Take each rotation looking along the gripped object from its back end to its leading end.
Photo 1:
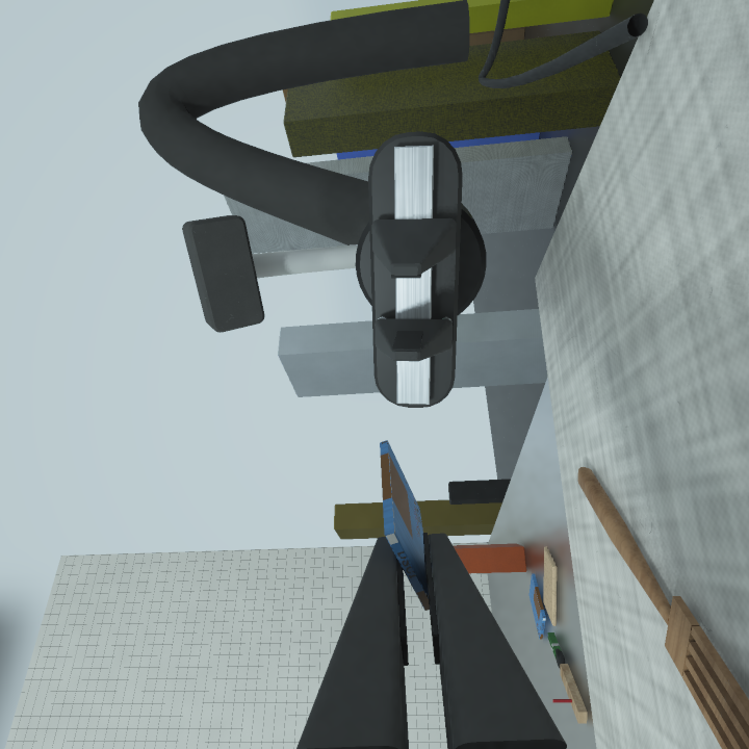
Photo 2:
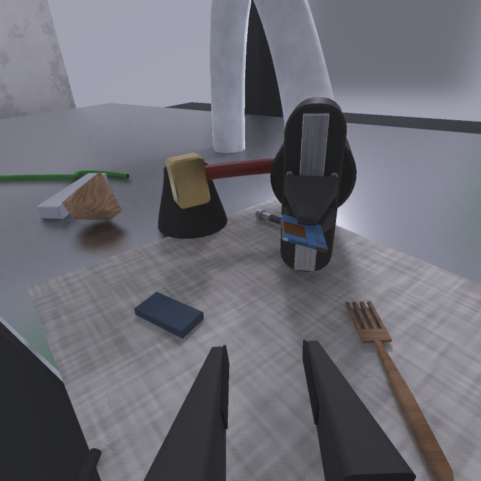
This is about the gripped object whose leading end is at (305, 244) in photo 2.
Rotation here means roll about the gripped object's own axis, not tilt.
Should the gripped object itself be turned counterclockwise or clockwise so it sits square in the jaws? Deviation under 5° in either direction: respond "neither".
Clockwise
